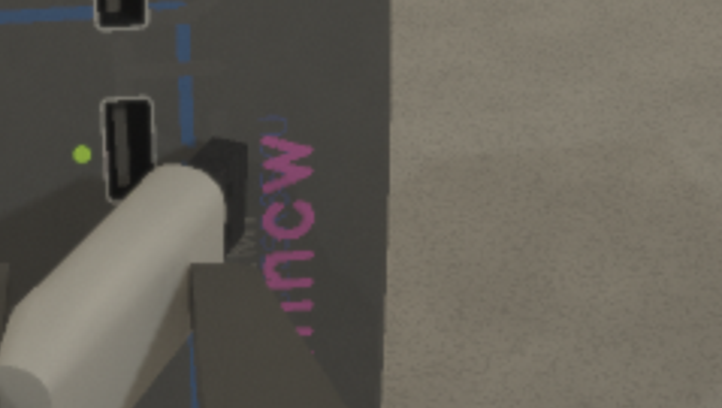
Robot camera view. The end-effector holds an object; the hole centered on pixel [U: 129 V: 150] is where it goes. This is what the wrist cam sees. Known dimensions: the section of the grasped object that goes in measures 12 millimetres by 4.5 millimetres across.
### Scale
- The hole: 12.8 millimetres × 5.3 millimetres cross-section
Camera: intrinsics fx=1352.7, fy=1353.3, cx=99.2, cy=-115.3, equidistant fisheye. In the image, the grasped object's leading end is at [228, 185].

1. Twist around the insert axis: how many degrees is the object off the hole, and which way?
4°, clockwise
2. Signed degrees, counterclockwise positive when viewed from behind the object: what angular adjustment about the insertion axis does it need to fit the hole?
+4
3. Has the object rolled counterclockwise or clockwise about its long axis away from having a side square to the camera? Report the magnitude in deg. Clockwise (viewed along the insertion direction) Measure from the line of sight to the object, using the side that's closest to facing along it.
counterclockwise, 33 degrees
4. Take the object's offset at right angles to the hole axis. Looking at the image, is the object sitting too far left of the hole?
No
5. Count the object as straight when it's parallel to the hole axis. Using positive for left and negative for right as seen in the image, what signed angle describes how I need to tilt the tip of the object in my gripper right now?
27°
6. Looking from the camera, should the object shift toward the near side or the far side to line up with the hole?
Near side
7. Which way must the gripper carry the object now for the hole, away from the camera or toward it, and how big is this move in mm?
Toward the camera, 4.4 mm.
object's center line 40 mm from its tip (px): [59, 379]
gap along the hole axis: 2.9 mm
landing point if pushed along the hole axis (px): [226, 174]
